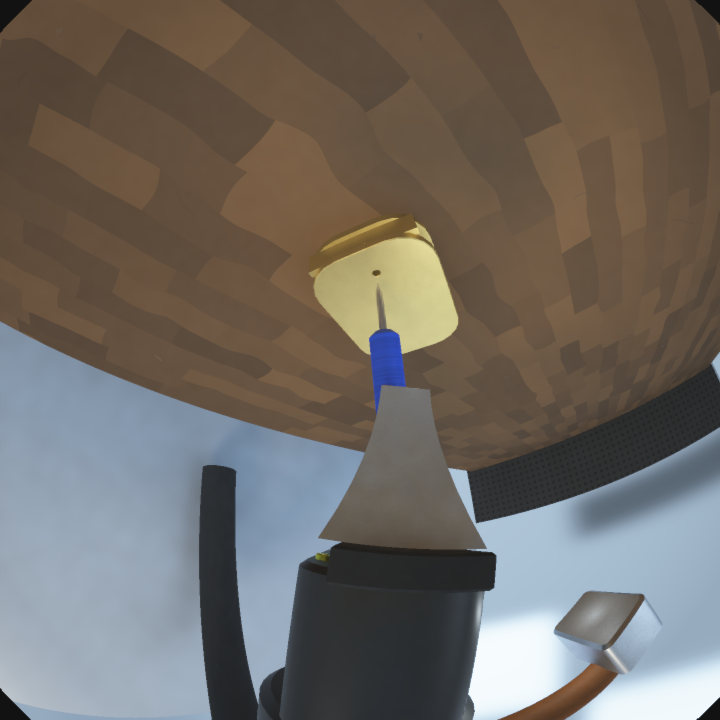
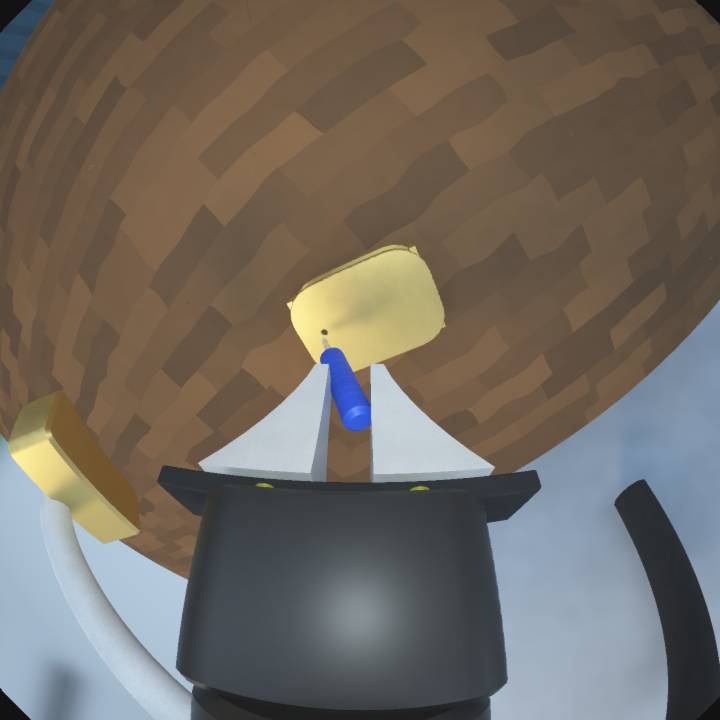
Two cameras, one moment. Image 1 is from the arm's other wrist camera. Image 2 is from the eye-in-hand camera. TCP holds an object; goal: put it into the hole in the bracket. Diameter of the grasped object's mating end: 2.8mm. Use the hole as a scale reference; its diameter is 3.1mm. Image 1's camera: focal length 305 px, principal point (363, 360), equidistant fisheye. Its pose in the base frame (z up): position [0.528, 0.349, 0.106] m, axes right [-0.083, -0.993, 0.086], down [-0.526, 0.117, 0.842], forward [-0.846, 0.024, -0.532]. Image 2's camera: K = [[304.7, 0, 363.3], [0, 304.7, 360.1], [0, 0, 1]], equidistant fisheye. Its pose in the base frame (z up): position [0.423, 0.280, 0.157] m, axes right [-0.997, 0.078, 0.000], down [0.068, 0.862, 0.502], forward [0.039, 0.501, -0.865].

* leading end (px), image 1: (377, 283)
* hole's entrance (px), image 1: (376, 273)
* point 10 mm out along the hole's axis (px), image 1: (379, 291)
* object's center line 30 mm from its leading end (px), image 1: (386, 360)
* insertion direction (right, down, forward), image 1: [-0.09, -0.84, 0.53]
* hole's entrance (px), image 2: (324, 332)
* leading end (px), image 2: (323, 337)
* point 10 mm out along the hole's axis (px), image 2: (321, 341)
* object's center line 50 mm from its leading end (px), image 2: (348, 396)
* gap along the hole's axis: 5.4 mm
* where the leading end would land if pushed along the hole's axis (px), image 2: (324, 333)
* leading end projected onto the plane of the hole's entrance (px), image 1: (376, 273)

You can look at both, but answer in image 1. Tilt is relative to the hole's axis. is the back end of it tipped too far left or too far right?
left

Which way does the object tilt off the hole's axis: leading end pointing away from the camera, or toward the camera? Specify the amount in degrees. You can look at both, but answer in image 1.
toward, 17°

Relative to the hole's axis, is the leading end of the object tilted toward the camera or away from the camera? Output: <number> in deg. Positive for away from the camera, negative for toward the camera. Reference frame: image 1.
-17
